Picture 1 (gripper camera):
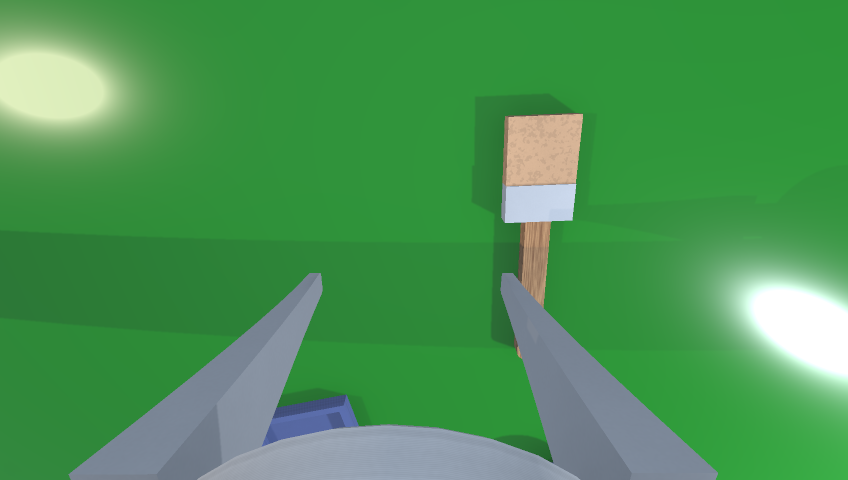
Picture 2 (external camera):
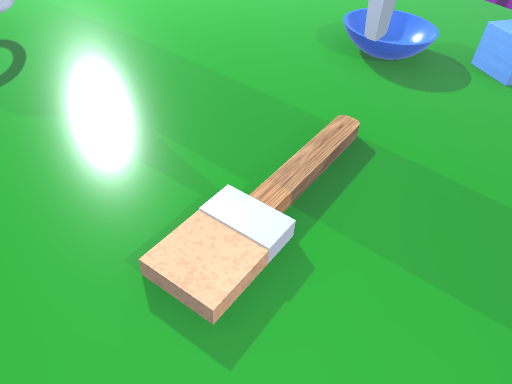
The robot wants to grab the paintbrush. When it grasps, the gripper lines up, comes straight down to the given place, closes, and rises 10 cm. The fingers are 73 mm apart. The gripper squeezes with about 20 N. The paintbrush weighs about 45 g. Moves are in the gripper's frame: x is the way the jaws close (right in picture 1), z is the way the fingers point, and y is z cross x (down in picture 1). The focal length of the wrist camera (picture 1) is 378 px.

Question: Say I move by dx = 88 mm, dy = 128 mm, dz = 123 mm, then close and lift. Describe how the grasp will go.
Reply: It's held firmly, and lifts cleanly.
